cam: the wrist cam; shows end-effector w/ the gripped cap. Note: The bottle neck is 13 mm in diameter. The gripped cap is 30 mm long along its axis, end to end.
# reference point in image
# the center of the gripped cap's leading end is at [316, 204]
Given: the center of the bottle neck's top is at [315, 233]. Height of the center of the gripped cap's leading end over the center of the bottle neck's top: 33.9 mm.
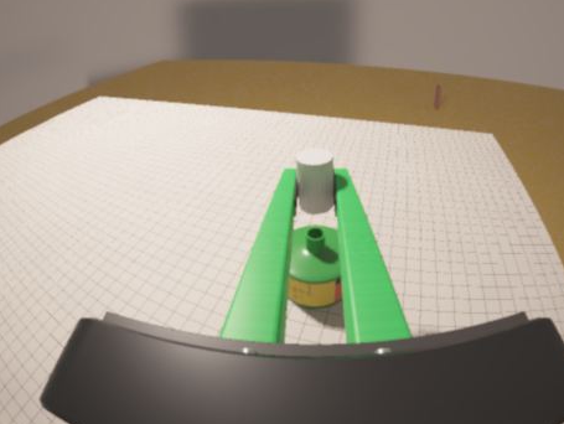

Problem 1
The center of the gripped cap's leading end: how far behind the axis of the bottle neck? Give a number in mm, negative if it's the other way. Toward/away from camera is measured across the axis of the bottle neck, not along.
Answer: -13
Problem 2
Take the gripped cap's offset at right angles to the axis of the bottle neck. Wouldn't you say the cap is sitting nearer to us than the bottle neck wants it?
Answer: Yes
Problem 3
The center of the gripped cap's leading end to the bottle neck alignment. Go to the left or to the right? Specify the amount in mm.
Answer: 1 mm left
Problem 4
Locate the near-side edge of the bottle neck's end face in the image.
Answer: [315, 240]
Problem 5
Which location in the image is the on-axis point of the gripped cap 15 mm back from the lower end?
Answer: [315, 181]
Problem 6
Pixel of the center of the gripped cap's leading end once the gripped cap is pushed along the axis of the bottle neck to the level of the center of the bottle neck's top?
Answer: [316, 247]
